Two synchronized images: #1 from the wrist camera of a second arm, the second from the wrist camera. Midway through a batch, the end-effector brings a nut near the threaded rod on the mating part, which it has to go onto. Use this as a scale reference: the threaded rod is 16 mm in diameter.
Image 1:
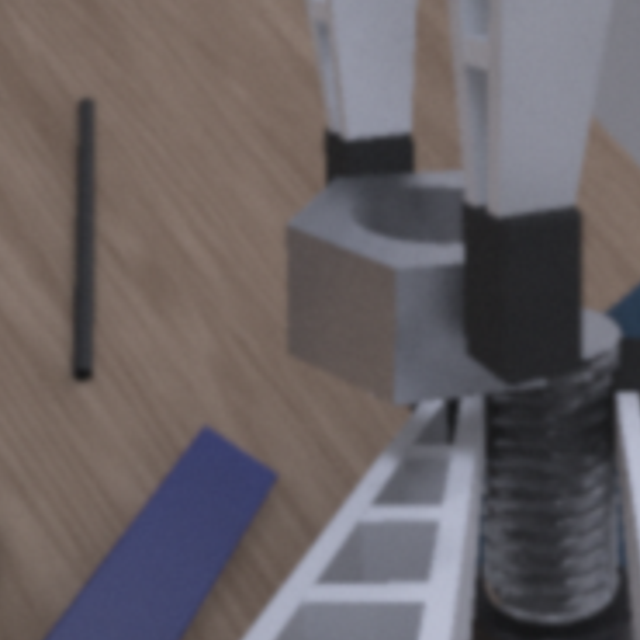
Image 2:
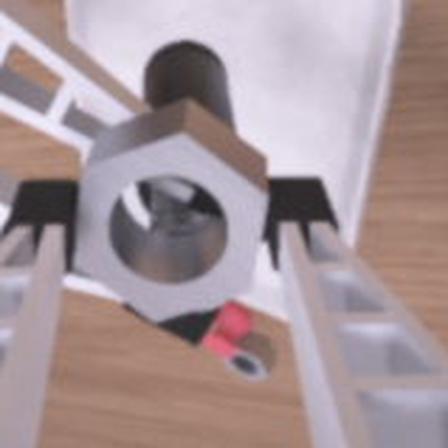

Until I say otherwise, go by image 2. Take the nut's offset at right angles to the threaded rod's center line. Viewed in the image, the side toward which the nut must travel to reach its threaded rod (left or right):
Right
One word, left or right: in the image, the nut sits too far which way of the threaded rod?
left
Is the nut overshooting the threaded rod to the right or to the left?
left
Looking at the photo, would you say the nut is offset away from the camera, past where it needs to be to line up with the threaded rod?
No
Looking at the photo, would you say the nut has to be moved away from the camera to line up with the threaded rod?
Yes
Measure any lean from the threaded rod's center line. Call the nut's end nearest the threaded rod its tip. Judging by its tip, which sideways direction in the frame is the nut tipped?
Right
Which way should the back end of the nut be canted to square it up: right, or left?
It should be canted right.
